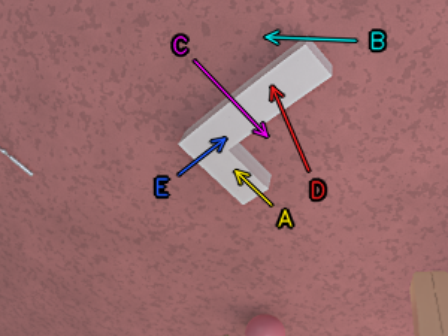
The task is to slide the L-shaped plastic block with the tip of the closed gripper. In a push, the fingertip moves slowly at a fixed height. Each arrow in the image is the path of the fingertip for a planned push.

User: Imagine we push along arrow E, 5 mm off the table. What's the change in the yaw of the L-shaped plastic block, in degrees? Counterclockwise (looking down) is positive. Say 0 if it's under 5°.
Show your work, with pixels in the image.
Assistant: The push goes from (178, 174) to (224, 138).
In the image, it goes mostly right.
The center of mass is at (247, 124).
The push's line passes through the center of mass.
Pushing right, through the center of mass, slides it with almost no turn.
Answer: 0
